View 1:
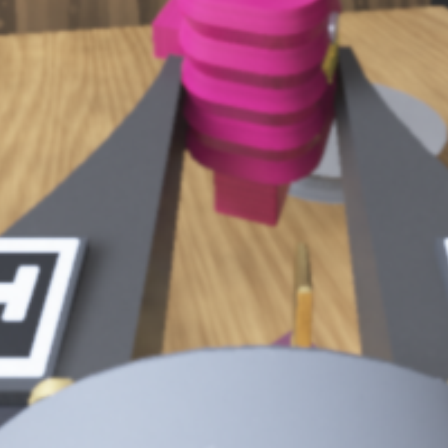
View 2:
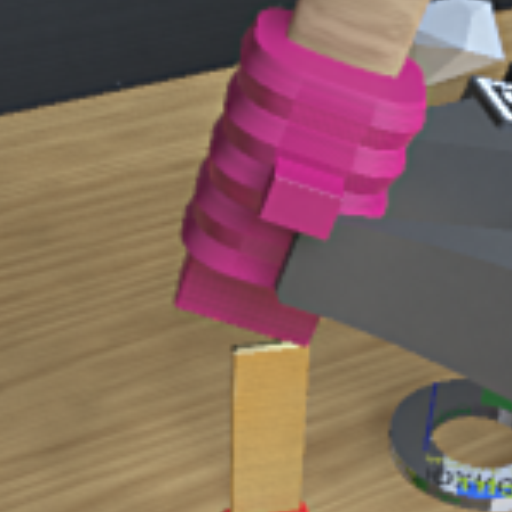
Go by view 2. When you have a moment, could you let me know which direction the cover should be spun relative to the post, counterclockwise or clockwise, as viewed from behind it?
Counterclockwise

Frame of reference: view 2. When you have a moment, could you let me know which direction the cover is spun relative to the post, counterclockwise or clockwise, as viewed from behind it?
Clockwise

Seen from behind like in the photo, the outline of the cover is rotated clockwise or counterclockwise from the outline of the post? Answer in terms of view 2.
clockwise

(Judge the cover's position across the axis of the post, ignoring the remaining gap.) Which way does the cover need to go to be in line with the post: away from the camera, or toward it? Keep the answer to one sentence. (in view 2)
It needs to go away from the camera.

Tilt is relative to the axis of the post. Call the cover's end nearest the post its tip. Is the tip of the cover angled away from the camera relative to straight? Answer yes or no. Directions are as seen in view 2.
no

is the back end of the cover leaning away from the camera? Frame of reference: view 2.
yes

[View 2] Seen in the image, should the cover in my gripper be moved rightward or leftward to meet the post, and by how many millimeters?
Rightward, 4.7 mm

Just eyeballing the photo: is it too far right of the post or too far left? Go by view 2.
It's too far left.

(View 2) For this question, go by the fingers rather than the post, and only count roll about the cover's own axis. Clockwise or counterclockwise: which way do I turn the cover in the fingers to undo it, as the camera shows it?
counterclockwise

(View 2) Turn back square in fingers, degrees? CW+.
-17°

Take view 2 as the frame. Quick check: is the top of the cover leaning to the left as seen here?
No.

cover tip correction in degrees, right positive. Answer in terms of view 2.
17
